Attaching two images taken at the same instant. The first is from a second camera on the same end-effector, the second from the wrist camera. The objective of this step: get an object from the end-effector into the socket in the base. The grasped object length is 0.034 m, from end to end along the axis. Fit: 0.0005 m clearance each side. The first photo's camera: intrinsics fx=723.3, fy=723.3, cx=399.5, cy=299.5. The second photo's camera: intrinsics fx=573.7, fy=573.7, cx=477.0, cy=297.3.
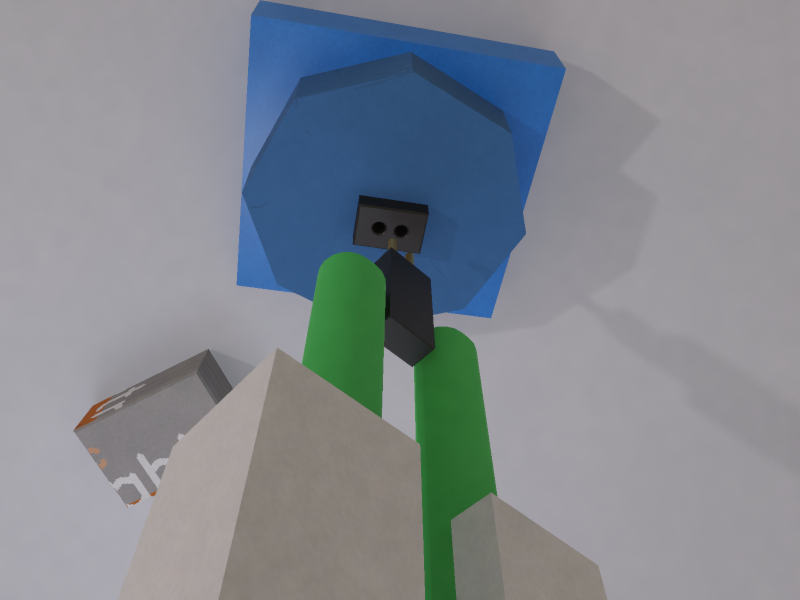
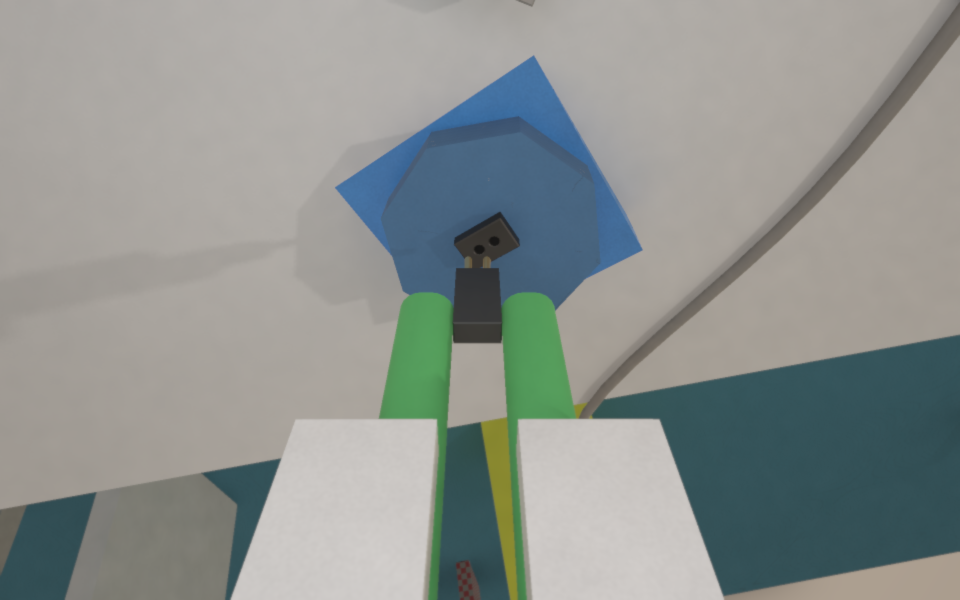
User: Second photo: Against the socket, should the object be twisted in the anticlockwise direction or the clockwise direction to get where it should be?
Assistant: anticlockwise

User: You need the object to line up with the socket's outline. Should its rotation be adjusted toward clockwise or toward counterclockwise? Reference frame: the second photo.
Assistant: It should be adjusted toward counterclockwise.

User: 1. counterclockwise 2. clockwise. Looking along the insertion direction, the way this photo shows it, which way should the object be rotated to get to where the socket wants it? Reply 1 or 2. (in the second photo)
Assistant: 1

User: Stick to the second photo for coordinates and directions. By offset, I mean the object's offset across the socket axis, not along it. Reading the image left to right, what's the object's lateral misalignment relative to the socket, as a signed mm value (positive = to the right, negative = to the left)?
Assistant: -2.5 mm

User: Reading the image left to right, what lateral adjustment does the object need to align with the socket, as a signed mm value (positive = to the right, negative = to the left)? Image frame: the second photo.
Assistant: +2.5 mm

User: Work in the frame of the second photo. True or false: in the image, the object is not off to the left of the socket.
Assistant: False

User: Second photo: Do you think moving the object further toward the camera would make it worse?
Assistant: No

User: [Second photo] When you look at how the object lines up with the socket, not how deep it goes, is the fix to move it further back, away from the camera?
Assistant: No

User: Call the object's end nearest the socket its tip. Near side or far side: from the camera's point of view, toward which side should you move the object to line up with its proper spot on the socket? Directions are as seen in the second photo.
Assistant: Near side
